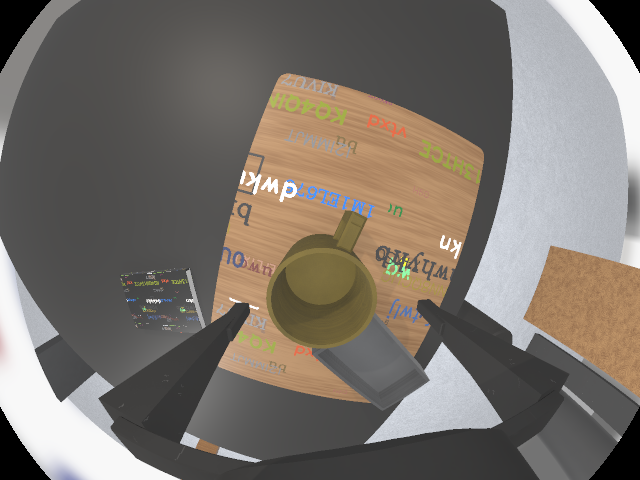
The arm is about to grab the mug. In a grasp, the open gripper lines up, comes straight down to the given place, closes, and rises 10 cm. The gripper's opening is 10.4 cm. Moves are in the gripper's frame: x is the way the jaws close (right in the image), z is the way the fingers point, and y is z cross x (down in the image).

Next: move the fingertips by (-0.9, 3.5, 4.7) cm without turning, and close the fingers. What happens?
It slips out as the fingers close.
